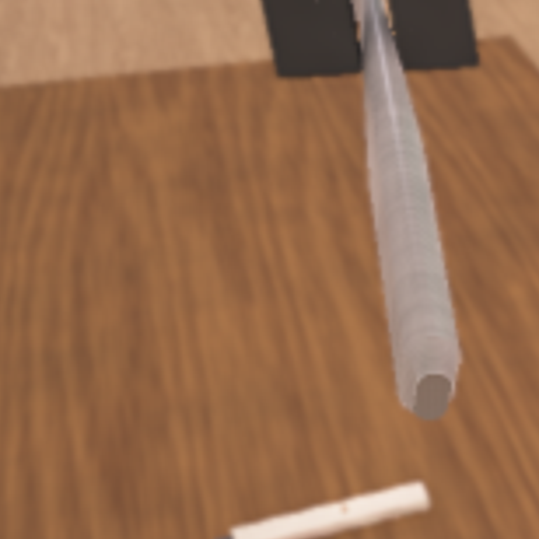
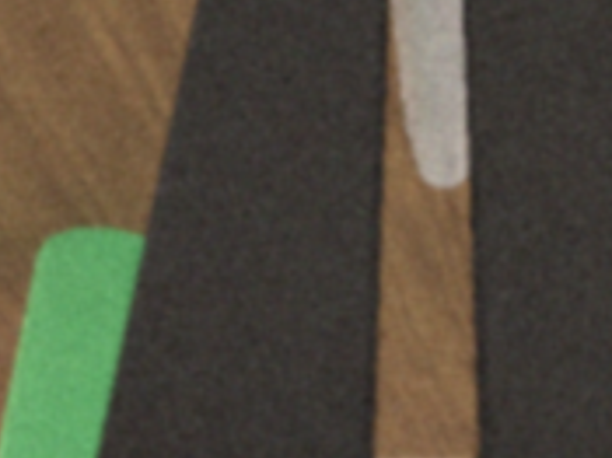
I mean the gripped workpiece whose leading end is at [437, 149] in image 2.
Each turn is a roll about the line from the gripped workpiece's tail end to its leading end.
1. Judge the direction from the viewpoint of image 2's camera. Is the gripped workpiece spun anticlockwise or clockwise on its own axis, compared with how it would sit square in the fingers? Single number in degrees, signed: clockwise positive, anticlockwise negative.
-15.9

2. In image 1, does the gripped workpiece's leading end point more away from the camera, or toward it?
toward

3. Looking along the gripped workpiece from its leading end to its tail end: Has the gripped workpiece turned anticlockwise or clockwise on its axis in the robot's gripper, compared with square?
clockwise
